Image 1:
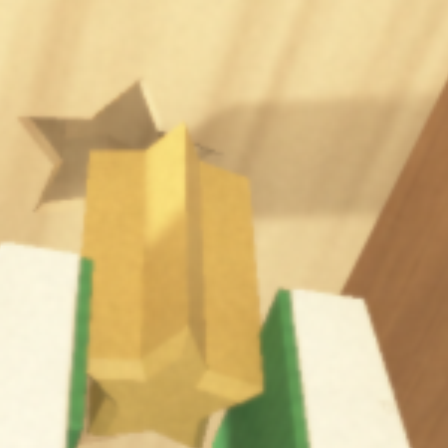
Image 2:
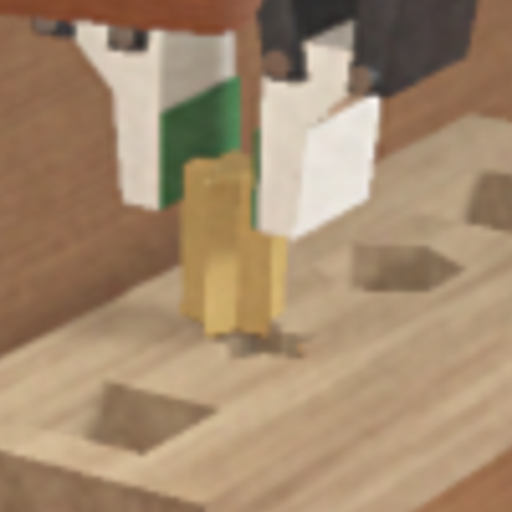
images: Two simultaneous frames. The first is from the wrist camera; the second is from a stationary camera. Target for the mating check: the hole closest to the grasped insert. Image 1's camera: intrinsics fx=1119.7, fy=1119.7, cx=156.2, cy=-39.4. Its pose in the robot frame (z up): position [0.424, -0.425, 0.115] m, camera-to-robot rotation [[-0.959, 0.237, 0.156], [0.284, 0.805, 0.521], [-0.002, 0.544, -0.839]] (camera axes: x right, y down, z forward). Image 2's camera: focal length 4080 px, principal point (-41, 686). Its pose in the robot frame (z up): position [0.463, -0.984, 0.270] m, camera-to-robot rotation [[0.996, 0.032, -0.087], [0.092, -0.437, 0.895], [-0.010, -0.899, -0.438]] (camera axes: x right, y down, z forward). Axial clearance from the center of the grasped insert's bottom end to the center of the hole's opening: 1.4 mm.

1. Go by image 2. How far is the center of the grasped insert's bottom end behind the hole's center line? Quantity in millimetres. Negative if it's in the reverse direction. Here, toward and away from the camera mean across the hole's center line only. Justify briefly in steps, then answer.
Image 2: tip at (233, 325), hole at (262, 338)
Image 1: tip at (164, 175), hole at (116, 162)
Let g be the gap along the axis, d the offset away from image 2's camera, and s the offset to the right in image 2
s ≈ -4.8 mm
In image 2 it looks 2.1 mm out along the axis: 0.93 g + 0.36 d = 2.1
In image 1 it looks 1.2 mm out along the axis: 0.68 g + 0.68 d + 0.26 s = 1.2
Solving: g = 1.4 mm, d = 2.2 mm
So: 2.2
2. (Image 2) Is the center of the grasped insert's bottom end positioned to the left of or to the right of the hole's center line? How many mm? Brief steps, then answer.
Tip at (233, 325), hole at (262, 338)
Gap along the axis ≈ 1.4 mm
Pushed straight in, it lands at (233, 333)
Its miss has a component of 29.0 px to the left
Scale that way ≈ 5.99 px/mm
Offset = 29.0 / 5.99 = 4.8 mm
So: left, 4.8 mm
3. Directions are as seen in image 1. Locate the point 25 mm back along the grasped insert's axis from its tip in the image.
(163, 370)
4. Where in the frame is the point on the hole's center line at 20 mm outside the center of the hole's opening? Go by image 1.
(109, 309)
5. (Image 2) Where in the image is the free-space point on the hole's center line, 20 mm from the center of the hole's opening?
(264, 225)
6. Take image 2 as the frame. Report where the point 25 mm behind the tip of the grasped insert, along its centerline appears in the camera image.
(237, 183)
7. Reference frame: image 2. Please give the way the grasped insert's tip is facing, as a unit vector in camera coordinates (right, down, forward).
[0.00, 0.90, 0.44]
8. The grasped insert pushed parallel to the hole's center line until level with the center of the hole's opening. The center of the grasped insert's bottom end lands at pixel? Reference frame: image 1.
(164, 166)
